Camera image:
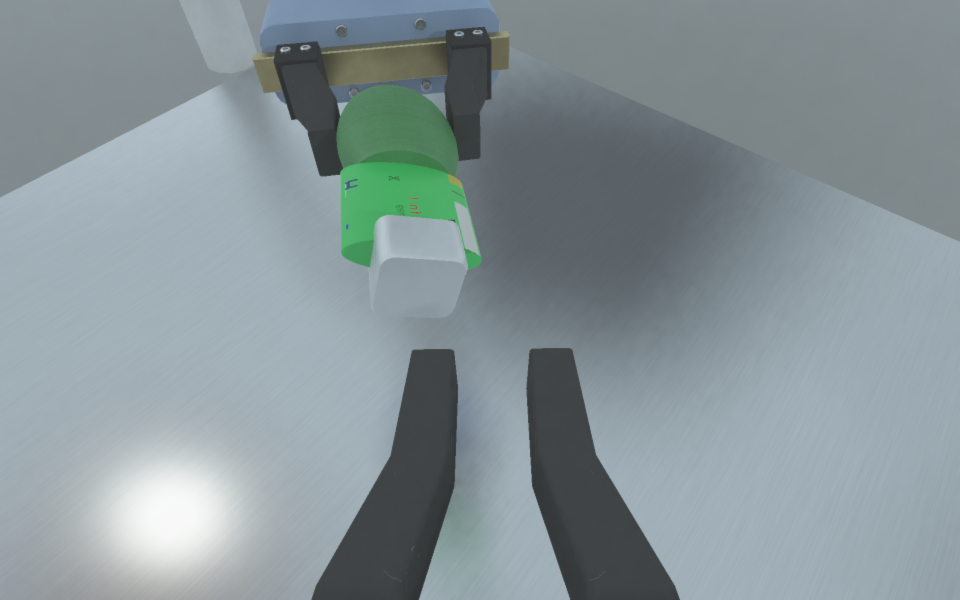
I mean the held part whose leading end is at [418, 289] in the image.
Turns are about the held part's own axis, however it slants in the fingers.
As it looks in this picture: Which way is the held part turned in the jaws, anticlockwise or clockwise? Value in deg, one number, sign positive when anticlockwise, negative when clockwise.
-16
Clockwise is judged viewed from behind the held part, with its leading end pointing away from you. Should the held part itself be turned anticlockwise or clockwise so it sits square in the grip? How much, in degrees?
Clockwise, 16°
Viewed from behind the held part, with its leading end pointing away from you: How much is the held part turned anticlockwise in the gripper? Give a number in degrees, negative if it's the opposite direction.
16
